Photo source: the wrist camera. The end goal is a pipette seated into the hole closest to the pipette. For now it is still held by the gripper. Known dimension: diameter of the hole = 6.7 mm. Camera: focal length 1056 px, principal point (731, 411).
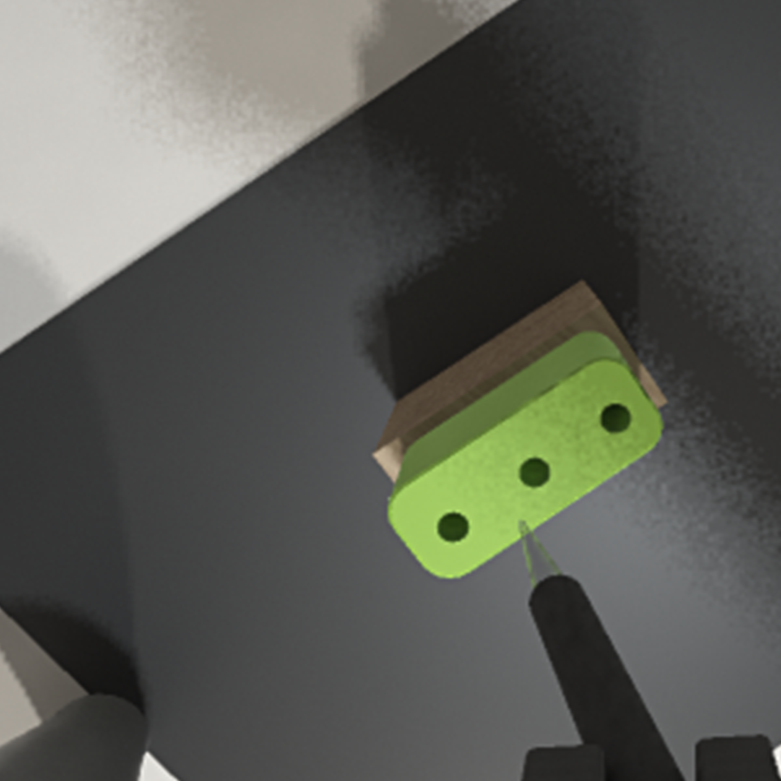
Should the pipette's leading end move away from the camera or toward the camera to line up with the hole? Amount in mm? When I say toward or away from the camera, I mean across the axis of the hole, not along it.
away, 0.4 mm
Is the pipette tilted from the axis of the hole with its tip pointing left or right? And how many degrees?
left, 7°
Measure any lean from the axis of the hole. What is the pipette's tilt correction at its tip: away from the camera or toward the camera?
The tip needs 2° away from the camera.
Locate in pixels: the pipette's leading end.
(520, 521)
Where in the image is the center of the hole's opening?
(534, 472)
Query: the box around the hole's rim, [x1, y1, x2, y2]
[518, 457, 550, 487]
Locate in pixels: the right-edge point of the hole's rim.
(550, 471)
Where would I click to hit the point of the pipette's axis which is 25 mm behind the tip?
(544, 572)
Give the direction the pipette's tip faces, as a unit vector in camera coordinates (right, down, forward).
[-0.33, -0.23, 0.91]
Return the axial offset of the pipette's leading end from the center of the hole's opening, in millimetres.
33.3 mm
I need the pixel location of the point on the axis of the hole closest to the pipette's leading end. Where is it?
(540, 522)
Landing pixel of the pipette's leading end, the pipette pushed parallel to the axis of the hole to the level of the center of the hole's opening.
(517, 472)
